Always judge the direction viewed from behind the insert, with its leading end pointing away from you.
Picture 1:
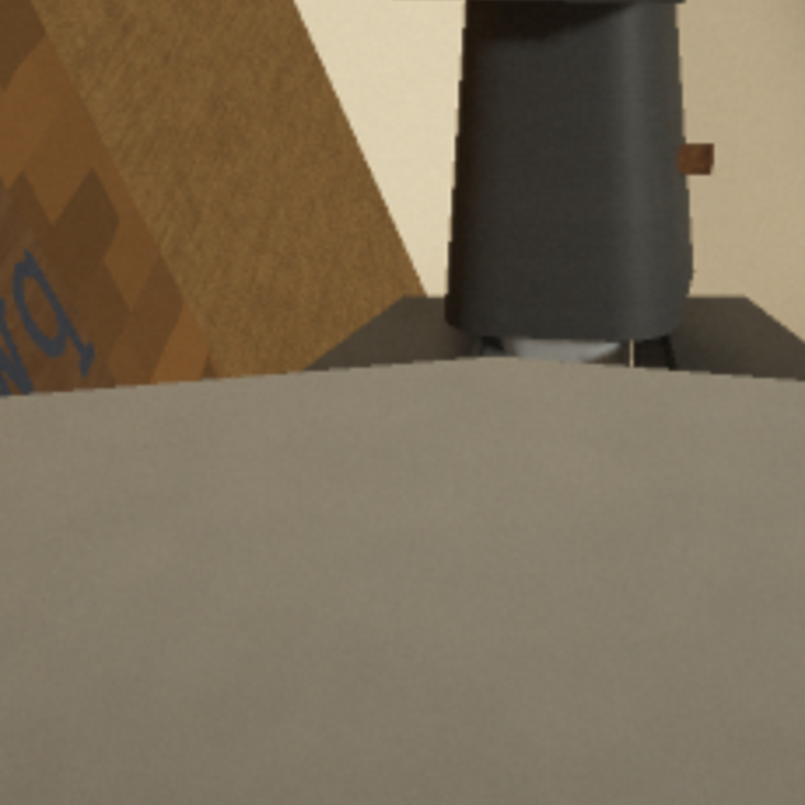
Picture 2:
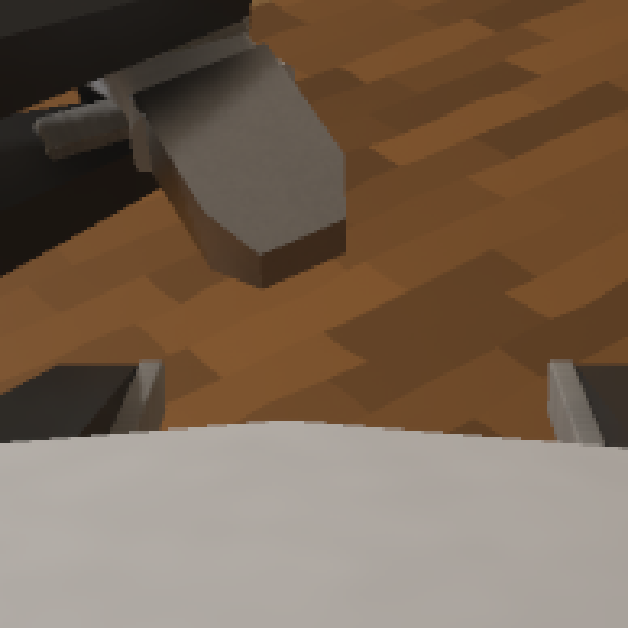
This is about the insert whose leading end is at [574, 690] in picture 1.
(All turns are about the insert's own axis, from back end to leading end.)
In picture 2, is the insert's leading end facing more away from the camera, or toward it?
toward

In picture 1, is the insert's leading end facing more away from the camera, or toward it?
away

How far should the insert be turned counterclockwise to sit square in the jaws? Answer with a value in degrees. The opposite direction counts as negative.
8
